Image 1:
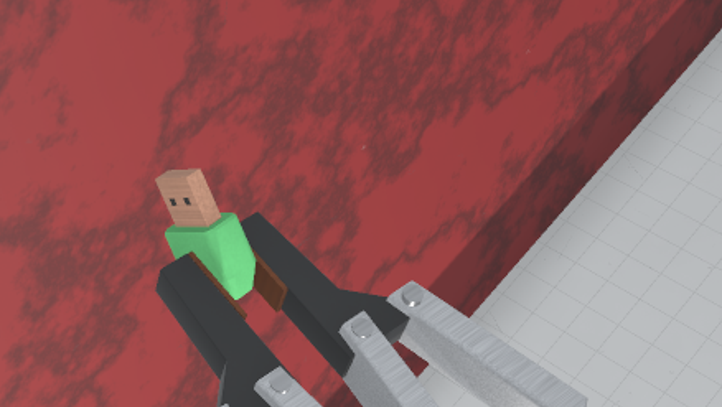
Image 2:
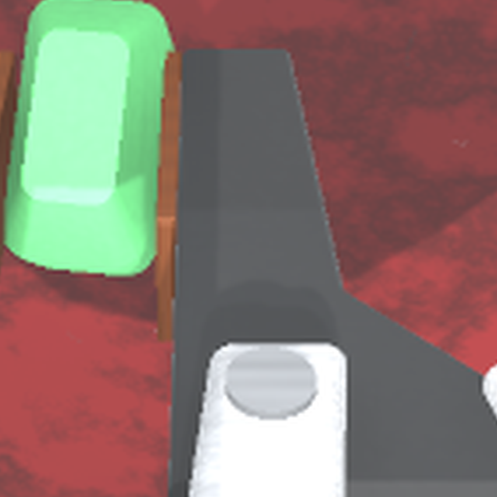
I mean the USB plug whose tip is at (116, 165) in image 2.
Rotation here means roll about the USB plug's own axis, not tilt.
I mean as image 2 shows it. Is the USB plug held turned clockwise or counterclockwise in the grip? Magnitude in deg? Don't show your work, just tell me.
Clockwise, 5°
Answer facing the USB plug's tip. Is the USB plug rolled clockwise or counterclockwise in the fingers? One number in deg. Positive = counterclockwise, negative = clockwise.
5
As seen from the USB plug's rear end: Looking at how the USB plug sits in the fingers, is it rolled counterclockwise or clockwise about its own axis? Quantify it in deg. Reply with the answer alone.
Clockwise, 5°
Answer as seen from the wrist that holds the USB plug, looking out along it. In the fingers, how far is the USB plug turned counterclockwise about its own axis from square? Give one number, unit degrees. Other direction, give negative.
-5
